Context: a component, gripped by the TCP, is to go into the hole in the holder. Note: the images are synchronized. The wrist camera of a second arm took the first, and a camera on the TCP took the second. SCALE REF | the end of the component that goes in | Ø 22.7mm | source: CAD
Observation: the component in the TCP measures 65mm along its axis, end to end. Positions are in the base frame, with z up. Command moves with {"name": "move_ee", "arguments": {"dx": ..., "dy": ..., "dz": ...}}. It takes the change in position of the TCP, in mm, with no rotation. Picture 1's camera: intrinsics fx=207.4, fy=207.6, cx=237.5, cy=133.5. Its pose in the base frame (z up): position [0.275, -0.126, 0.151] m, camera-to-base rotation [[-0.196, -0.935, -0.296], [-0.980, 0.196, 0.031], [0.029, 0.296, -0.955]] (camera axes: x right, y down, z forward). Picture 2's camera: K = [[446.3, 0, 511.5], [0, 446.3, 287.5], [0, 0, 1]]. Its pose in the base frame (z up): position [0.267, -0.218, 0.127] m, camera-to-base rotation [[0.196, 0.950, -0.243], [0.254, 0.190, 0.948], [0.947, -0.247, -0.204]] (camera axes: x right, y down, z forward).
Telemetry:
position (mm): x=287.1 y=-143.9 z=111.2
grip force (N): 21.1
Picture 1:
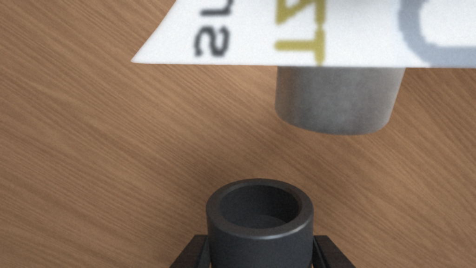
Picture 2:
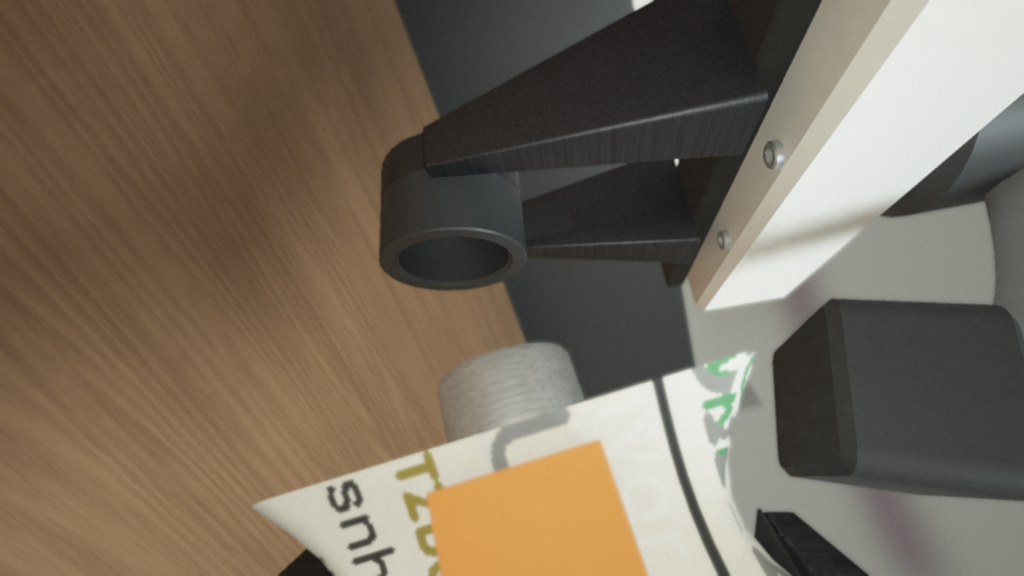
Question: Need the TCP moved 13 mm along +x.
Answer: {"name": "move_ee", "arguments": {"dx": 13.0, "dy": 0.0, "dz": 0.0}}
